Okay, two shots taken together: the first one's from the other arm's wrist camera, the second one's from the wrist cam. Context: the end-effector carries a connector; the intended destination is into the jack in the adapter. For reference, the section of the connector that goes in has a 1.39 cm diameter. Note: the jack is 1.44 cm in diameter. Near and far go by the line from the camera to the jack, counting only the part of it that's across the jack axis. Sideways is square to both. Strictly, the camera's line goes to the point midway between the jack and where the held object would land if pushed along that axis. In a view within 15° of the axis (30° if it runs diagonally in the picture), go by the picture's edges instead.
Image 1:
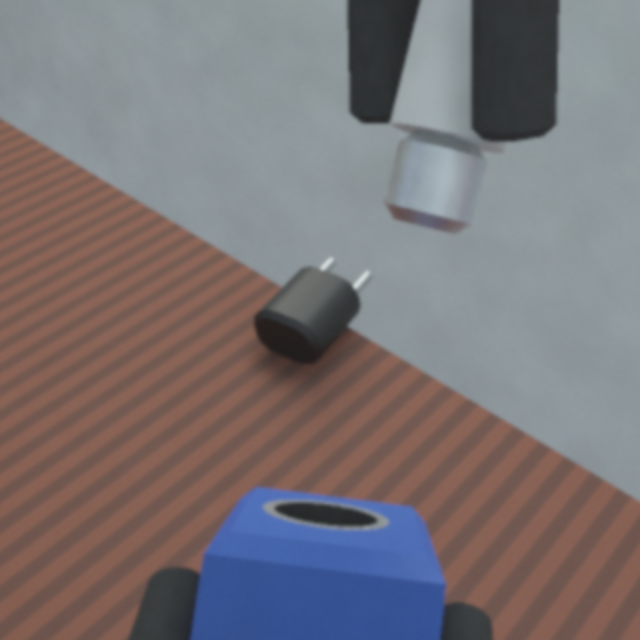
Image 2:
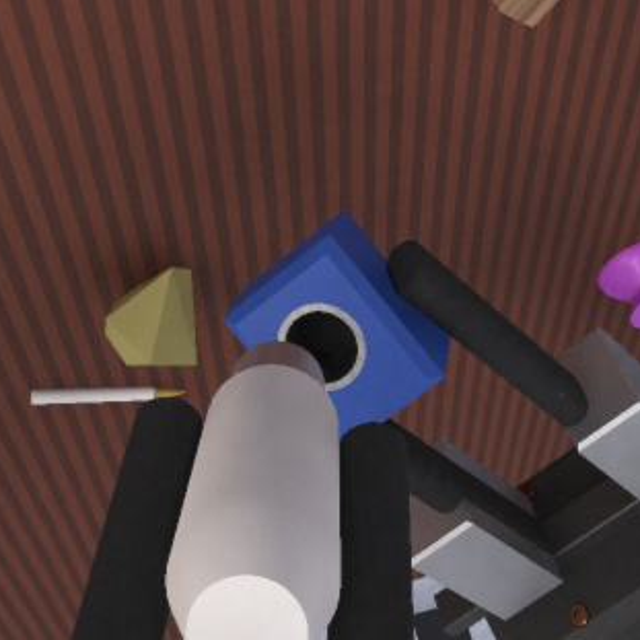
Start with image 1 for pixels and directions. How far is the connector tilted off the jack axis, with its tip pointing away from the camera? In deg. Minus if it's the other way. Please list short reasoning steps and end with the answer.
If it were straight, the connector would be seen about 97° from end-on
It's seen about 90° from end-on
Its tail end leans 97 - 90 = 7° toward the camera, so its tip points away from the camera
Final answer: 7

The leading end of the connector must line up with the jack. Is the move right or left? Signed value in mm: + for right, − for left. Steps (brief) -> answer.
Tip at [424, 226], jack at [326, 514]
Gap along the axis ≈ 42.1 mm
Pushed straight in, it lands at [390, 509]
Its miss has a component of 62.8 px right
Scale that way ≈ 7.05 px/mm
Offset = 62.8 / 7.05 = 8.9 mm
Final answer: -8.9

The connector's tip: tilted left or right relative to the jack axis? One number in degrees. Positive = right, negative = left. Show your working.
Tip at [424, 226]
20 mm back along its center line: [456, 100]
If it were straight, that would be at [440, 100]
The difference has a component of 15.5 px right
At about 6.47 px/mm, that's 15.5 / 6.47 = 2.4 mm
Its tail end leans asin(2.4 / 20) = 7° that way, so its tip points left
Final answer: -7

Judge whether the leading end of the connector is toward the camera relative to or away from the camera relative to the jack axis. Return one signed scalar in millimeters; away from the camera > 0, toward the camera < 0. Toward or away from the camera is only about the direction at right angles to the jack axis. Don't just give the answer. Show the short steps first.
Image 1: tip at [424, 226], jack at [326, 514]
Image 2: tip at [278, 379], jack at [321, 347]
Let g be the gap along the axis, d the offset away from image 1's camera, and s the offset to the right in image 1
s ≈ 8.9 mm
In image 1 it looks 43.0 mm out along the axis: 0.98 g + 0.19 d - 0.01 s = 43.0
In image 2 it looks -3.8 mm across the axis (right is positive): -0.88 d + 0.48 s = -3.8
Solving: g = 42.2 mm, d = 9.2 mm
Final answer: 9.2
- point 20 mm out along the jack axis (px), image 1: [345, 367]
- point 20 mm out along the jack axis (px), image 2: [300, 394]
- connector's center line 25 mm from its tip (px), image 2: [266, 474]
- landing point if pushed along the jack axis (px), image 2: [327, 283]
